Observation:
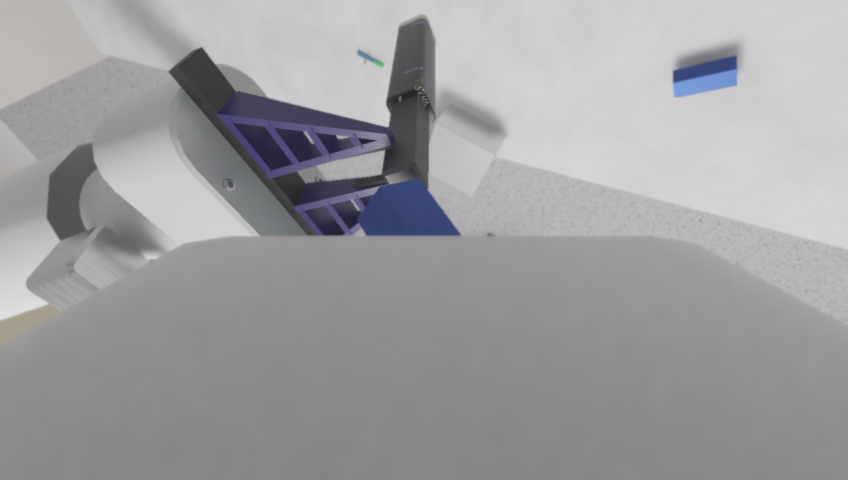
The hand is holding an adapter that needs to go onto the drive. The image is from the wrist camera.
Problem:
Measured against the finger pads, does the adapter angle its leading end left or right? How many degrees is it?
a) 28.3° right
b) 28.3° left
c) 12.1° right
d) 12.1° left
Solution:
b
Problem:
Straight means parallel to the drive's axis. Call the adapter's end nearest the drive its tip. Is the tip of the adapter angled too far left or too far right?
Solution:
Too far left
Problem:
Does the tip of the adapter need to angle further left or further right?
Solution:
Further right
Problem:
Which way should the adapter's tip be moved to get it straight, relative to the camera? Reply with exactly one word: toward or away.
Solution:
away
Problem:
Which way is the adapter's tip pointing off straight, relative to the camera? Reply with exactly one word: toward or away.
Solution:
toward
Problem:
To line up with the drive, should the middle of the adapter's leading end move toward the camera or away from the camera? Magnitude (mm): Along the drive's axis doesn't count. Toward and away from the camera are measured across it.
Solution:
0 mm
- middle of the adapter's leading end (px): [395, 209]
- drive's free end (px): [405, 183]
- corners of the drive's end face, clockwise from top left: [384, 176], [413, 166], [425, 190], [397, 198]
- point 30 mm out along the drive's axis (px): [399, 247]
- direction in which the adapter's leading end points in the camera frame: [-0.46, -0.70, 0.55]
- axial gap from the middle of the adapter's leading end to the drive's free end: 14 mm
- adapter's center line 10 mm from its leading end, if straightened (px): [393, 231]
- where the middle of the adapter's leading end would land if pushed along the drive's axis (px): [398, 182]
